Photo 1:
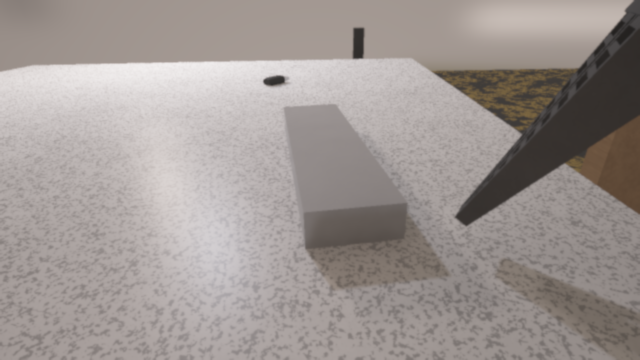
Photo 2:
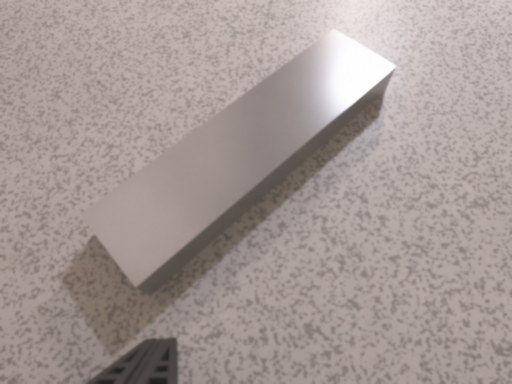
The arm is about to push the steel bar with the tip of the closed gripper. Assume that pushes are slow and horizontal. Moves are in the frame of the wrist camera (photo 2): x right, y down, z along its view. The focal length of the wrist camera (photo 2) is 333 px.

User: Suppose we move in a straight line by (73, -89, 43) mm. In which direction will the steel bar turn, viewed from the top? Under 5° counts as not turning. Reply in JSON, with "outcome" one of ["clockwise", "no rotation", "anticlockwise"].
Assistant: {"outcome": "no rotation"}
